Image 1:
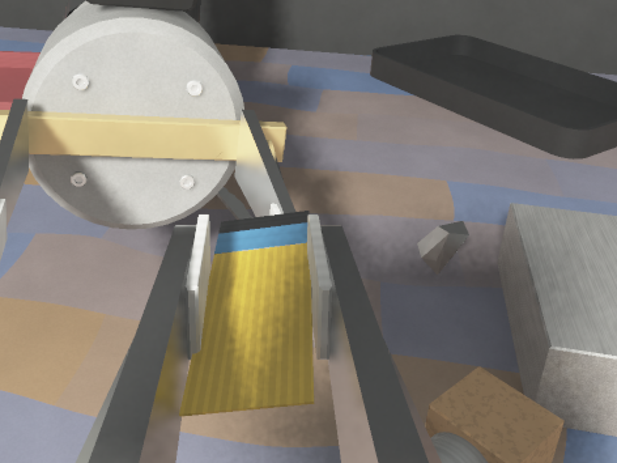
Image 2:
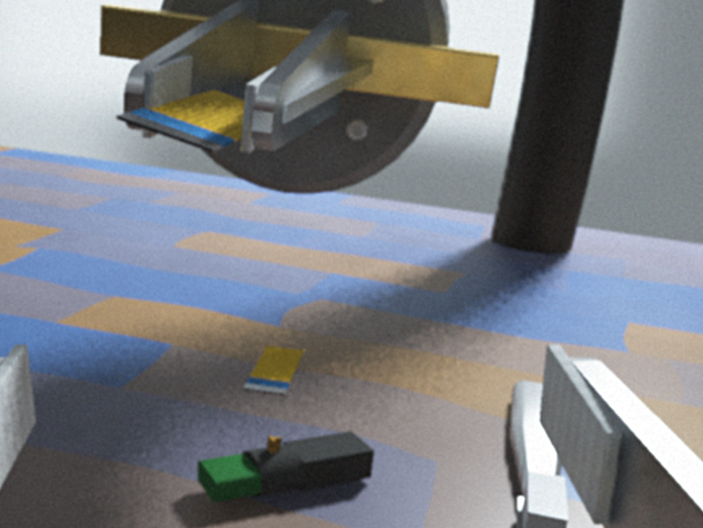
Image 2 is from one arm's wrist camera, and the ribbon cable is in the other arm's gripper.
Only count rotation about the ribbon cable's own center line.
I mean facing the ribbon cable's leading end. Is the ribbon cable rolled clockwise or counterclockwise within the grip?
clockwise
